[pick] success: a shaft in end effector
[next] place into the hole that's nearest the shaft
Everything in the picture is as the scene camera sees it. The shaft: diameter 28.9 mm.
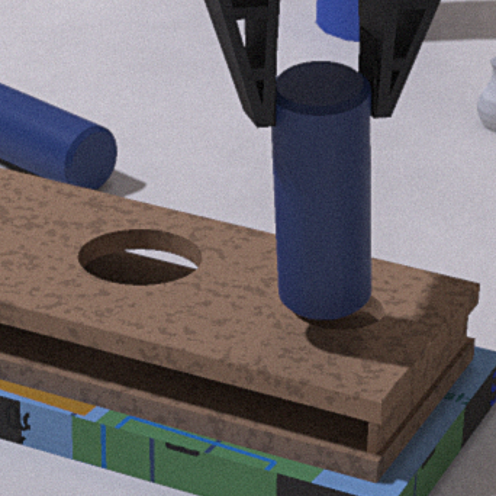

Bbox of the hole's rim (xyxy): [293, 284, 383, 328]
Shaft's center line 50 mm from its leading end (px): (321, 159)
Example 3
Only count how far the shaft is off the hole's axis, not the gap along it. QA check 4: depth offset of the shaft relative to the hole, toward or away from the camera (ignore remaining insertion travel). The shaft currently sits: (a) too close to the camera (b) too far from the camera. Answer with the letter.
a
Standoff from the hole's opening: 0.0128 m
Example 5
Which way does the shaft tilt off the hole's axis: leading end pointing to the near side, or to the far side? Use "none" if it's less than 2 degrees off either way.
Far side
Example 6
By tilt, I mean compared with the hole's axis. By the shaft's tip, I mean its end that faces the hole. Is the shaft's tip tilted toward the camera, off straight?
No.
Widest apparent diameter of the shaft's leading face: 80 px
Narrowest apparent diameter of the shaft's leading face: 48 px
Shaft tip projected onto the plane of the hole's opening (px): (323, 331)
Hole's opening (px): (338, 306)
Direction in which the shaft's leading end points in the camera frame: [-0.01, 0.78, 0.63]
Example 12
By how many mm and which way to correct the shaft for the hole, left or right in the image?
4.3 mm right
